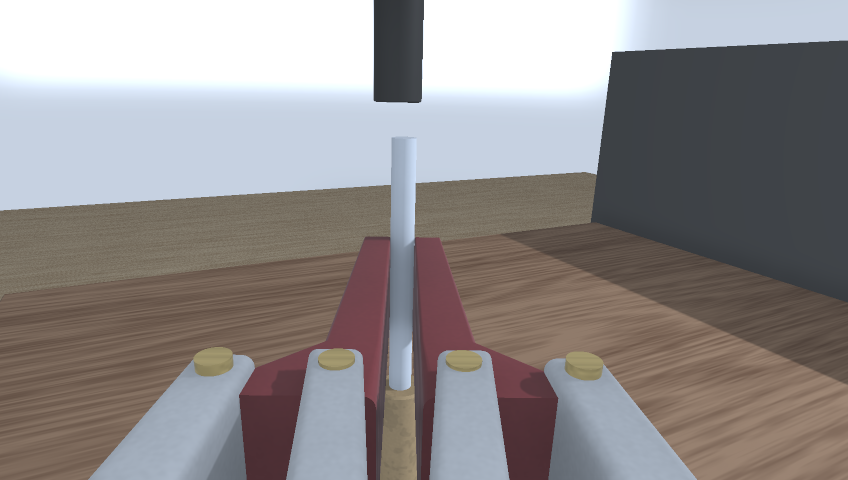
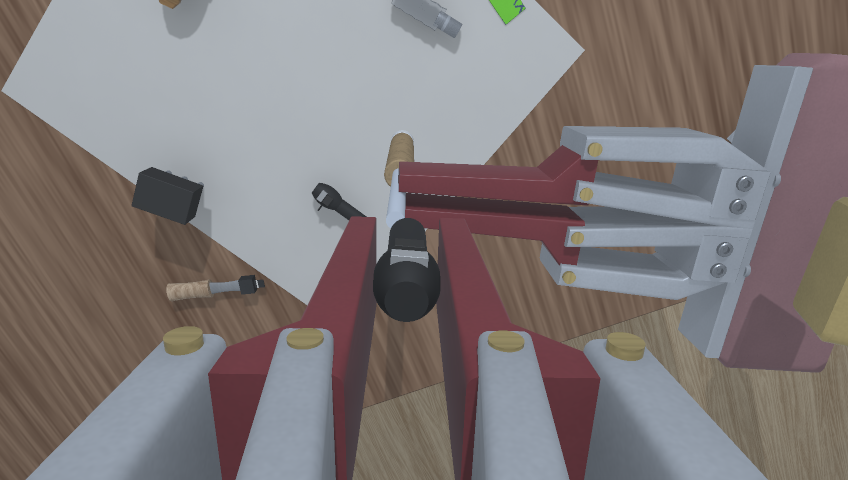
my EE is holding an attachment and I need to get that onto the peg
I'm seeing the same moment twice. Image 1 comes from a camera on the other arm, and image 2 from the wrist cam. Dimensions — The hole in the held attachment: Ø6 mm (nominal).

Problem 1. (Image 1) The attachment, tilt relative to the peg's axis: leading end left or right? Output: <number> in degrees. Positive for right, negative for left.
0.0

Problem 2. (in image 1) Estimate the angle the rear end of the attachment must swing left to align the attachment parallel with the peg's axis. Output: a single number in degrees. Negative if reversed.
0.0

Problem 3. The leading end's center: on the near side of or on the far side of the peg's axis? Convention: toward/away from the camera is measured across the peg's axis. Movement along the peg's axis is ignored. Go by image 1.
near side

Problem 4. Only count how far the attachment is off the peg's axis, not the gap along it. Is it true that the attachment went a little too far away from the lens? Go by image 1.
No
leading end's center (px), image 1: (397, 102)
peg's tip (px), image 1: (404, 137)
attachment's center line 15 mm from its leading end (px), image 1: (398, 26)
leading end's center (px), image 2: (407, 234)
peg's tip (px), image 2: (395, 220)
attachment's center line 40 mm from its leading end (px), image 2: (406, 294)
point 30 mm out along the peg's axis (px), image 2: (392, 256)
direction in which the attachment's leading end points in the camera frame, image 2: [-0.01, -0.35, 0.94]
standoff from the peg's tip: 7.8 mm
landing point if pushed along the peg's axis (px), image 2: (407, 226)
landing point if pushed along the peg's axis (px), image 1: (397, 139)

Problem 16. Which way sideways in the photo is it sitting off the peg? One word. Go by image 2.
right
